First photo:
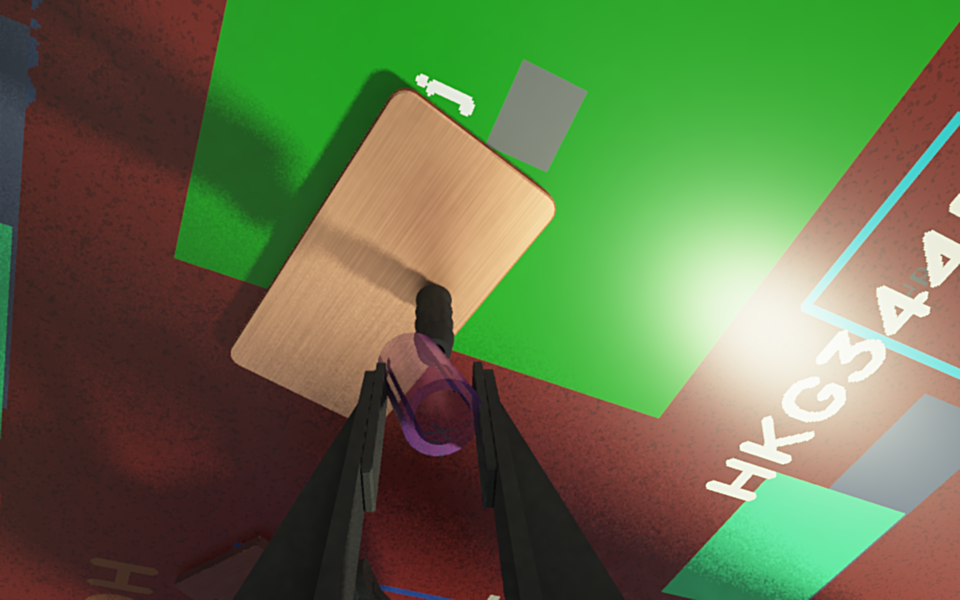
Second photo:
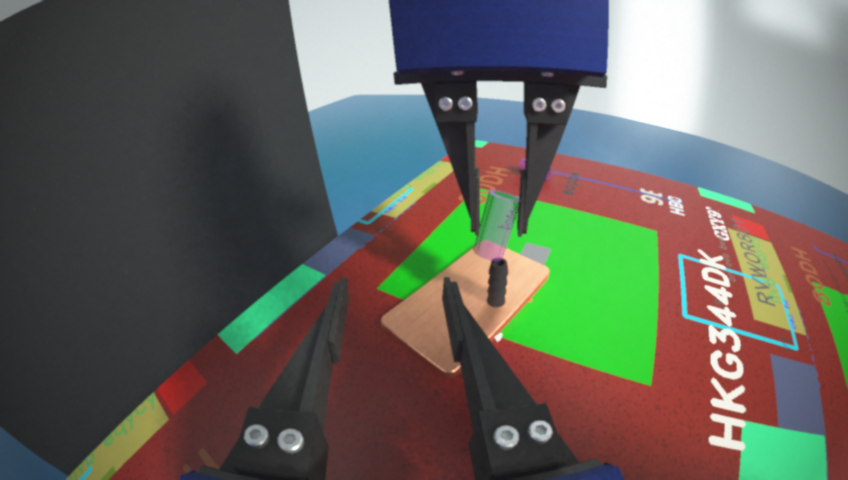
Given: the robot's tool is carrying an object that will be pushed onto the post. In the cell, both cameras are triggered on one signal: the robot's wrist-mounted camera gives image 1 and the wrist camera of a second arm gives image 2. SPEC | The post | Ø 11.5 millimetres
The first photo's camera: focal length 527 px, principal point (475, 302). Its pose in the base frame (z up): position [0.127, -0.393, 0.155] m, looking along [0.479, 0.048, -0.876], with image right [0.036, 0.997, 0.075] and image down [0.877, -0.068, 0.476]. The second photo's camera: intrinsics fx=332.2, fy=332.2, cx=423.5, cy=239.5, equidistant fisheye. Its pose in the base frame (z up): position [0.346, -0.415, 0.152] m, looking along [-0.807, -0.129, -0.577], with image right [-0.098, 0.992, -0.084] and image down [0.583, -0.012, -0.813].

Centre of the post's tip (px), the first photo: (434, 352)
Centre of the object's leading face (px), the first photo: (409, 363)
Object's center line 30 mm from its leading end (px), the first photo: (439, 411)
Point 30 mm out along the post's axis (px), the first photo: (435, 429)
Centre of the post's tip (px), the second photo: (499, 262)
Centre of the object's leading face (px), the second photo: (487, 253)
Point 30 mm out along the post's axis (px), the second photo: (502, 215)
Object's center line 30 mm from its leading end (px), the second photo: (503, 200)
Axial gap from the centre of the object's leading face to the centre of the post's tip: 5.4 mm
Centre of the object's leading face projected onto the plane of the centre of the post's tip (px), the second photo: (487, 261)
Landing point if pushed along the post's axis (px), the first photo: (410, 351)

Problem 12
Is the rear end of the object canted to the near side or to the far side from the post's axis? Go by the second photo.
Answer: Far side

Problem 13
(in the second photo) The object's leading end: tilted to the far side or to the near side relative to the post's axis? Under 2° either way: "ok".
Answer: Near side

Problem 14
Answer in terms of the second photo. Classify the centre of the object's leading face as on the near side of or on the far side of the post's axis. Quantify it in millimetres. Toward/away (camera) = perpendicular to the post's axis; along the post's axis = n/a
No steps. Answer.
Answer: Far side, 0.3 mm

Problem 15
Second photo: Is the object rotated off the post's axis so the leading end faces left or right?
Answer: Left

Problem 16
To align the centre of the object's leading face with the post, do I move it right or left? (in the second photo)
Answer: Right

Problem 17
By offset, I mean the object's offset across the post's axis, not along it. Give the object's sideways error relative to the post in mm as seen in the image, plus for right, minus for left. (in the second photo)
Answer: -6.4 mm

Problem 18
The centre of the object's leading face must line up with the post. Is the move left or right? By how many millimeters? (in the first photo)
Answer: Right, 6.4 mm

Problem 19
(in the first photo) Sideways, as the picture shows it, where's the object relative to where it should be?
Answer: Too far left
